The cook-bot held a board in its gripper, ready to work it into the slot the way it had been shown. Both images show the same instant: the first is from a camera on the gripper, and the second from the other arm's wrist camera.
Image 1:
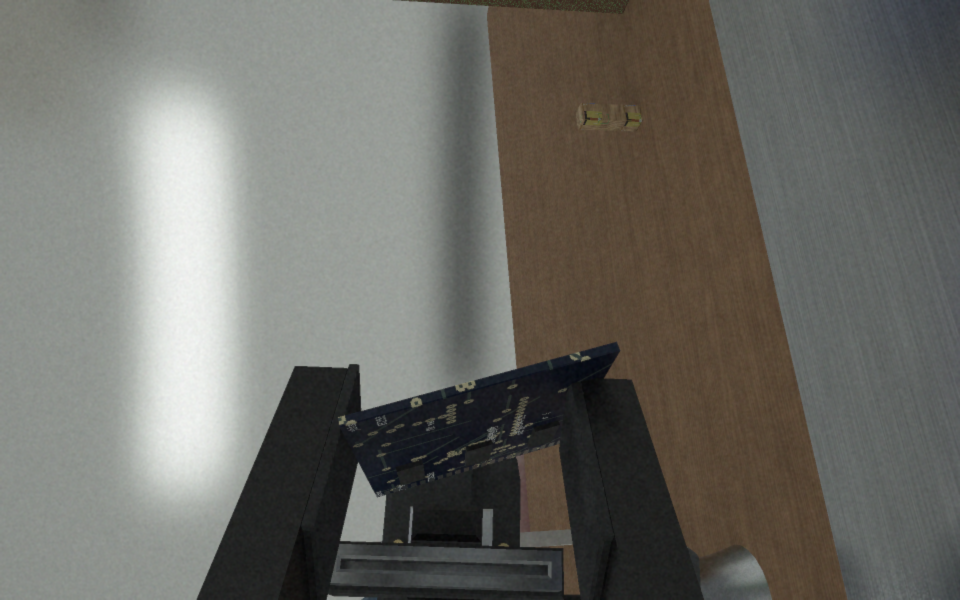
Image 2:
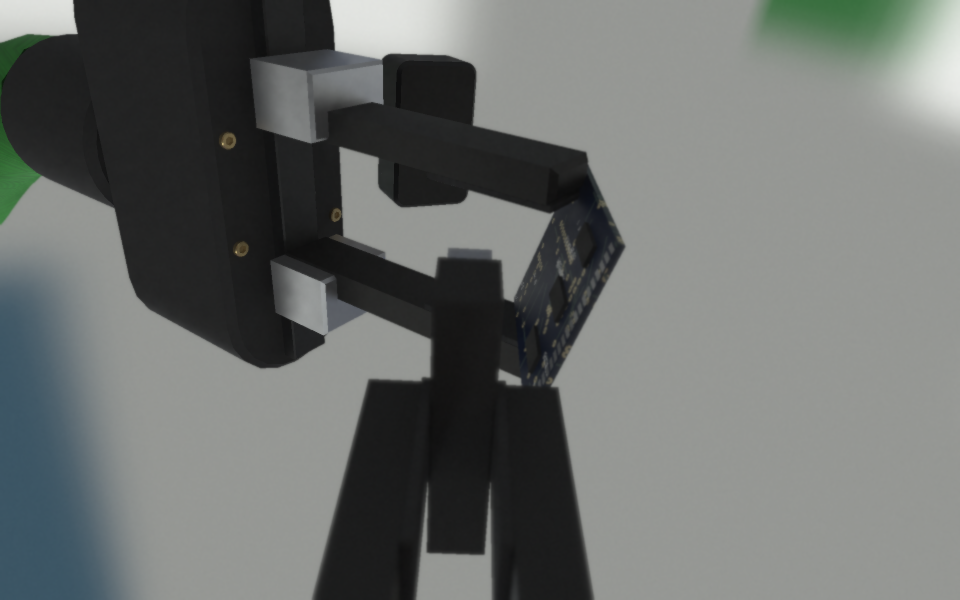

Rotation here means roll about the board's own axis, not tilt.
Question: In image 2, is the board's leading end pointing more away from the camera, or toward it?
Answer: Toward

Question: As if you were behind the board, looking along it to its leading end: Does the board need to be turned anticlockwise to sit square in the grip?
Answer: No

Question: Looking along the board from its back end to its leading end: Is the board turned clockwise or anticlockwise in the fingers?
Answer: Anticlockwise
